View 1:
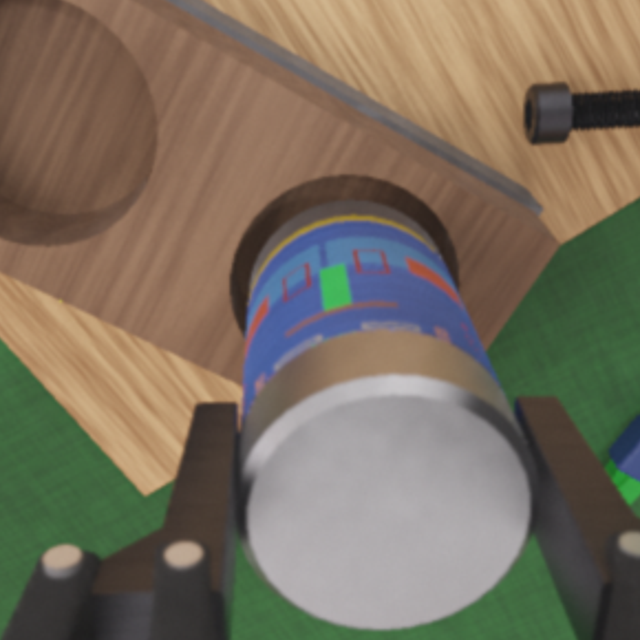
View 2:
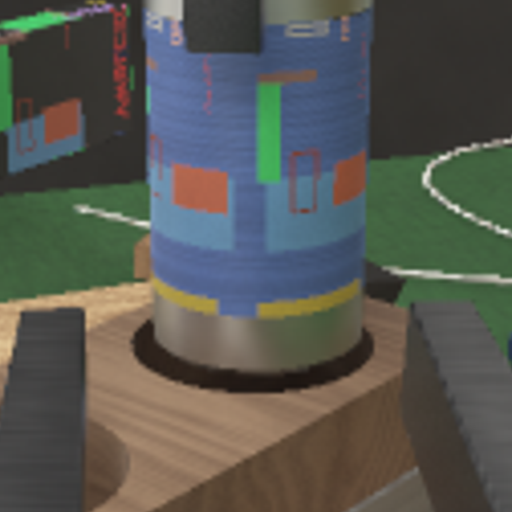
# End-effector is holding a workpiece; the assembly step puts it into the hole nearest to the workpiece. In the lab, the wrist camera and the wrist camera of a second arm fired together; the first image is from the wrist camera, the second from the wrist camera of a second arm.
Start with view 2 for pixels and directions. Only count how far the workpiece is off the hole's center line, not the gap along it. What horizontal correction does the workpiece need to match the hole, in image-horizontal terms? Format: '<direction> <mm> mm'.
left 1.2 mm
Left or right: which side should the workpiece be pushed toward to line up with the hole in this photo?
left
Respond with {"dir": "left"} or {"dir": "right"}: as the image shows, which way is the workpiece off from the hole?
{"dir": "right"}
